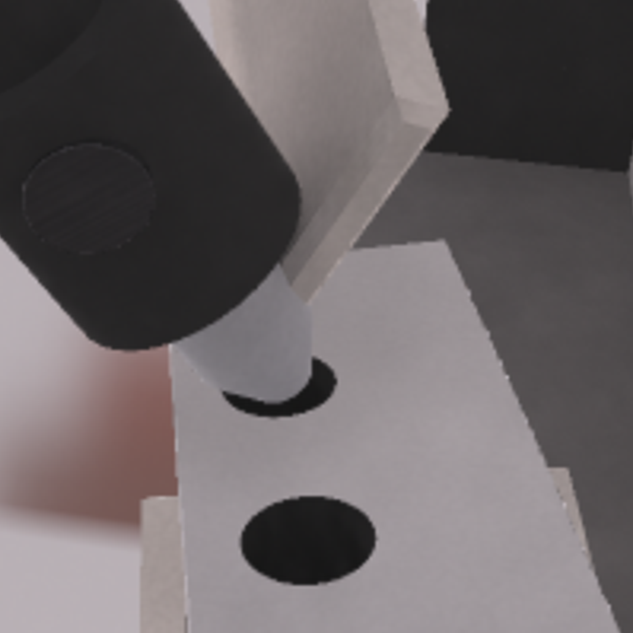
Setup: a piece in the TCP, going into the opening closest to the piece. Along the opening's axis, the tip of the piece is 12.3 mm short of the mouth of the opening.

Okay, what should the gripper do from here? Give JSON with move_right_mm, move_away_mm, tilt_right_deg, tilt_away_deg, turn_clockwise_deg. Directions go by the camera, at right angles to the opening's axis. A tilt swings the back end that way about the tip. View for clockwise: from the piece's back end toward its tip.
{"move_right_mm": 1.1, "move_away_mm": -5.7, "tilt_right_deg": 25, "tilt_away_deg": 12, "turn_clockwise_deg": 0}
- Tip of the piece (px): (283, 377)
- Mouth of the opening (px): (308, 539)
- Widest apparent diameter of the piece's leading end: 64 px
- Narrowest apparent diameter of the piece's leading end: 42 px
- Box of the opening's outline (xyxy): [240, 496, 376, 585]
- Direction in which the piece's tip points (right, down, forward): [0.47, 0.67, 0.57]
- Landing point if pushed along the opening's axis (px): (291, 496)
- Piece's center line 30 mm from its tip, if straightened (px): (258, 16)
